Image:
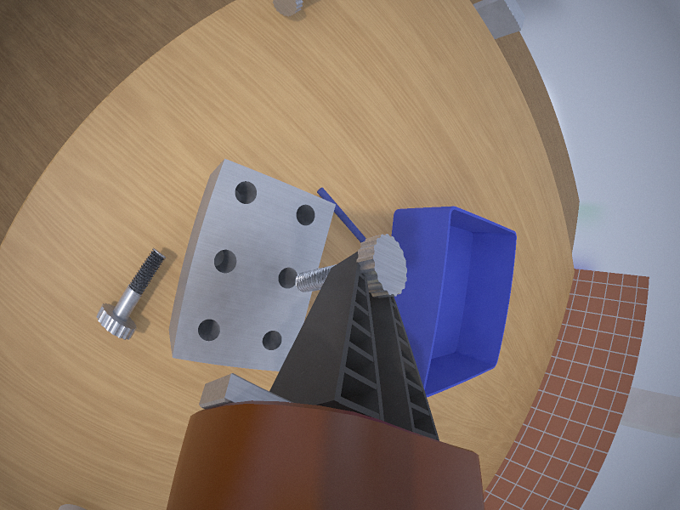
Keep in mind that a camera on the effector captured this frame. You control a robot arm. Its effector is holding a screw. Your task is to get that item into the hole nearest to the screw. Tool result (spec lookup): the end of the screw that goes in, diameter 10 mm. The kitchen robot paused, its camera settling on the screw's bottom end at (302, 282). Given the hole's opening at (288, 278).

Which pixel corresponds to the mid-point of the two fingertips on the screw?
(359, 272)
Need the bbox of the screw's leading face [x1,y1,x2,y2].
[294, 272, 309, 292]
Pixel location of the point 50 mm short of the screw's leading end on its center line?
(390, 264)
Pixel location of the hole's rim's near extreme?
(278, 274)
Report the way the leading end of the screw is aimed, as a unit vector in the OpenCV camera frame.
[-0.74, 0.19, 0.64]
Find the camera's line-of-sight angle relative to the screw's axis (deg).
42°
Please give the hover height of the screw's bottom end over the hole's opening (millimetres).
12.5 mm
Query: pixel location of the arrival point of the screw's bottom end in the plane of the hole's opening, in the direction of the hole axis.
(291, 278)
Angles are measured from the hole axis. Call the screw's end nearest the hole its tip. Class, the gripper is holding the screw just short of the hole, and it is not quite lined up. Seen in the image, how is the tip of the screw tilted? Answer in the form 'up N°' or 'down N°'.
down 20°
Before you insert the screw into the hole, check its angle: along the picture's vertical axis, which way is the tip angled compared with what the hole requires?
Down
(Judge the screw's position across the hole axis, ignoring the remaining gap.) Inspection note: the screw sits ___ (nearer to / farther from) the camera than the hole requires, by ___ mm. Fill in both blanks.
Farther from, 2.1 mm
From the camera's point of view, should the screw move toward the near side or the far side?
Toward the near side.
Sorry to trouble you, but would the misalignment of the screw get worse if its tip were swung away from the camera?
No
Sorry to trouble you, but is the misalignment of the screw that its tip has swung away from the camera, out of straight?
No
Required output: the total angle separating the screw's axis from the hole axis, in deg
22°
